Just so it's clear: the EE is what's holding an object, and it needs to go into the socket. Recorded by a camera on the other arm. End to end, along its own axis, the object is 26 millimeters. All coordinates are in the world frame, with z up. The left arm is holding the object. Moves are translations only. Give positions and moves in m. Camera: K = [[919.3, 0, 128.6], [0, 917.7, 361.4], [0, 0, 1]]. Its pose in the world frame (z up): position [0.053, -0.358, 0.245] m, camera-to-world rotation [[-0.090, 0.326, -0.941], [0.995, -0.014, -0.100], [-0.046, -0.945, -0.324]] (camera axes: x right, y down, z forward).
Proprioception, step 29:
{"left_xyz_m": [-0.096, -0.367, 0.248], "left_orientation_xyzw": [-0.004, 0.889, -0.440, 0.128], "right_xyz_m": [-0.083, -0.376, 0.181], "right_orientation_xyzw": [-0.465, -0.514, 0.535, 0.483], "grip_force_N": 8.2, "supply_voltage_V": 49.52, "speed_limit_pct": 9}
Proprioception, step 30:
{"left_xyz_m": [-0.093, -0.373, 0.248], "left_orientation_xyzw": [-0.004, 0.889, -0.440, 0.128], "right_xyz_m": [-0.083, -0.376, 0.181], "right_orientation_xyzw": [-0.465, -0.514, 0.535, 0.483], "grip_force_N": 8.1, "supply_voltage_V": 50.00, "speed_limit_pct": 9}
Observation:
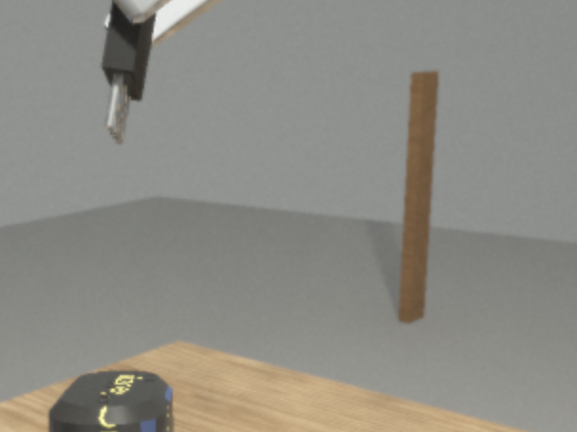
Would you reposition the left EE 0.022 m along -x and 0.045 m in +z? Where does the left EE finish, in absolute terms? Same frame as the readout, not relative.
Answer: [-0.115, -0.373, 0.293]
